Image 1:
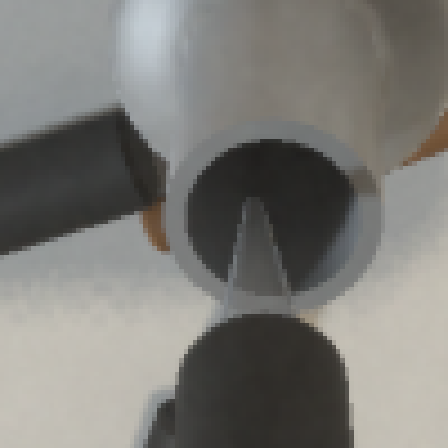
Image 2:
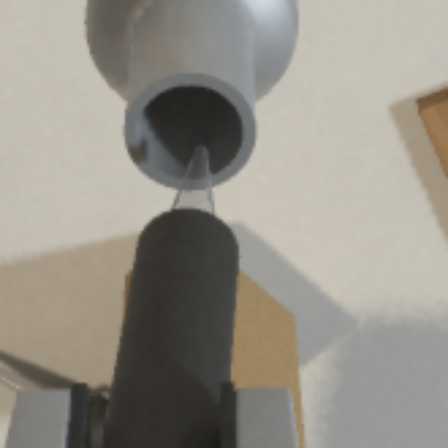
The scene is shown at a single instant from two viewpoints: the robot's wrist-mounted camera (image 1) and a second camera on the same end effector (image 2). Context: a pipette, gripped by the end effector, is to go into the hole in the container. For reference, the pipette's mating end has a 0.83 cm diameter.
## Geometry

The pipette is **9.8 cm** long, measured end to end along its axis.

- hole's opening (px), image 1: (273, 219)
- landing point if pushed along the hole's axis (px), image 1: (254, 198)
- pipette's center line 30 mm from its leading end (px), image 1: (262, 387)
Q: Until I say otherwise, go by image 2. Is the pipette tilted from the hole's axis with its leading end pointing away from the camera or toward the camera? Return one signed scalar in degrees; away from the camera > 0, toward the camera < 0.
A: 1
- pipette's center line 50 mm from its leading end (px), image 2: (177, 336)
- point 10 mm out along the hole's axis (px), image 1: (269, 272)
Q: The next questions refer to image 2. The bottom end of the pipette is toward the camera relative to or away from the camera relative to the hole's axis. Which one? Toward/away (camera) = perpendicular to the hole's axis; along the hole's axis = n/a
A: away
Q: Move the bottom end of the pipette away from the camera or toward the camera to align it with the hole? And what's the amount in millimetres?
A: toward, 2 mm
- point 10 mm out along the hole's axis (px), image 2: (189, 165)
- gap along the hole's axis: 2 mm
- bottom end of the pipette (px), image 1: (254, 206)
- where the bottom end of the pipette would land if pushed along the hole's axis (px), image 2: (201, 145)
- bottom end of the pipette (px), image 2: (201, 150)
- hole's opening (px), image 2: (190, 132)
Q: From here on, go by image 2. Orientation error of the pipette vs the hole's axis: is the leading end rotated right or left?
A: right
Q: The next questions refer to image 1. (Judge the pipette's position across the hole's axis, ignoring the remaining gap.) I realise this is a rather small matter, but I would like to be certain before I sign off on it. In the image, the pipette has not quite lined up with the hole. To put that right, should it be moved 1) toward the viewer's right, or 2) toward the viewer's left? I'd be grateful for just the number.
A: 1
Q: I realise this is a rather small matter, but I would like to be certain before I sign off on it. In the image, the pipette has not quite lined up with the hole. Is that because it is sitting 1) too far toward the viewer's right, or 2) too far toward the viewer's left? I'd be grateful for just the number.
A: 2
